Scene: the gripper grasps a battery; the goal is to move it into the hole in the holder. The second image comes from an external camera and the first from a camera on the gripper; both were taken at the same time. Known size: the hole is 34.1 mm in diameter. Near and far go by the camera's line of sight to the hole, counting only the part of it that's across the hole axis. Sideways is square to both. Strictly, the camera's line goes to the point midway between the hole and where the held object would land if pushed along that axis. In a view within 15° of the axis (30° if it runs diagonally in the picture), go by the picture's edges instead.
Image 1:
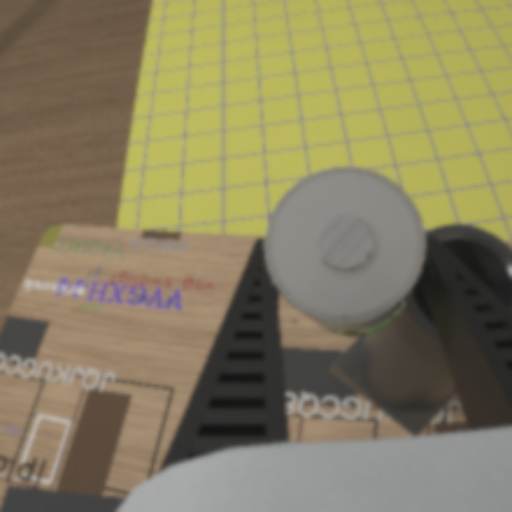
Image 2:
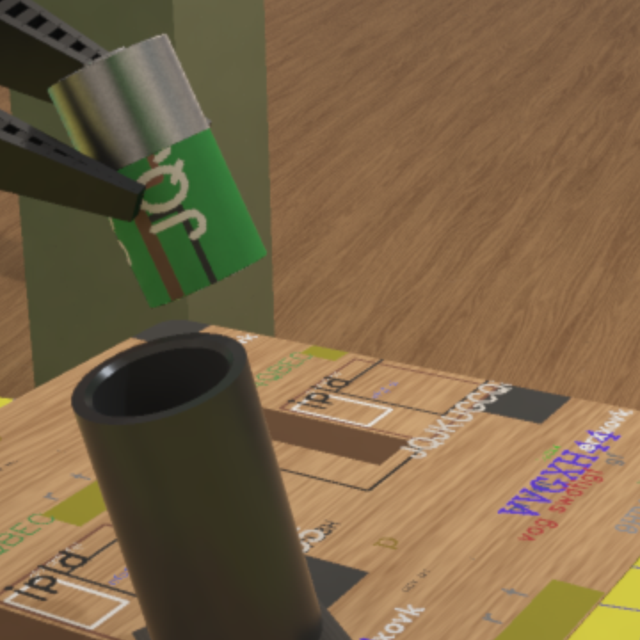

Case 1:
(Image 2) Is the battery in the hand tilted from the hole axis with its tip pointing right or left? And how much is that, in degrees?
right, 8 degrees
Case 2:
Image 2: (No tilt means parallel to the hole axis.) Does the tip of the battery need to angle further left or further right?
Further left
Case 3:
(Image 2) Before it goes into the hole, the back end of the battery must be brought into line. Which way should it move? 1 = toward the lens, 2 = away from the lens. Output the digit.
1
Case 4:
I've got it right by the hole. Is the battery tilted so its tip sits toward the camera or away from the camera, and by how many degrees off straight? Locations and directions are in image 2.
Tip toward the camera, 19°
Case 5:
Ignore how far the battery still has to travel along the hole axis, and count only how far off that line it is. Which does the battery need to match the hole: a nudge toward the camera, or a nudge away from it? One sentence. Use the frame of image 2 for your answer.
It needs a nudge toward the camera.
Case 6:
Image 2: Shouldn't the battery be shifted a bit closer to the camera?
Yes
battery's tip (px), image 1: (354, 281)
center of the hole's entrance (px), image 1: (465, 283)
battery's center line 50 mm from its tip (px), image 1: (346, 252)
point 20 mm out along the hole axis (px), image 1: (485, 254)
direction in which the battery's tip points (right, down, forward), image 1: [0.19, 0.34, 0.92]
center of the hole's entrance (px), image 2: (158, 376)
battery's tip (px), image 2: (209, 281)
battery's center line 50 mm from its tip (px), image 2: (125, 101)
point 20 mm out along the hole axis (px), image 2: (135, 303)
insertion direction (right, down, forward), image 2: [0.24, 0.87, 0.42]
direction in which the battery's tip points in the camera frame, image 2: [0.42, 0.90, 0.11]
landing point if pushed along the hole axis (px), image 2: (215, 304)
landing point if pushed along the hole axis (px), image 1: (351, 290)
